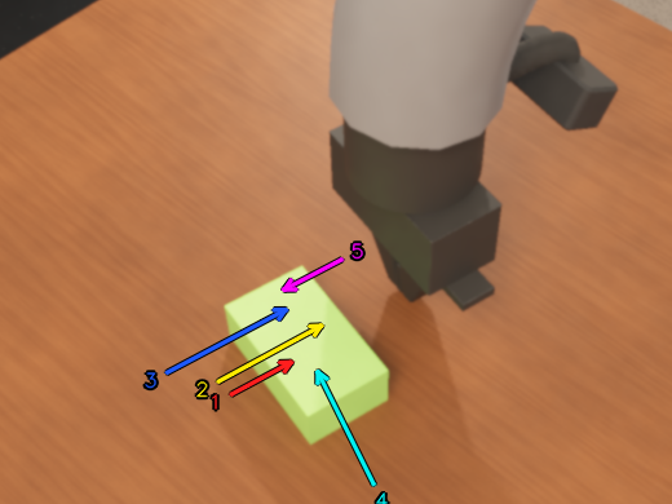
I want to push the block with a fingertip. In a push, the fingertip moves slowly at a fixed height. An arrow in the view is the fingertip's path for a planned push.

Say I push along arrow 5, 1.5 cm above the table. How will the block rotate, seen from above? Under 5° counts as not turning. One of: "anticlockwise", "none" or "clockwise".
anticlockwise
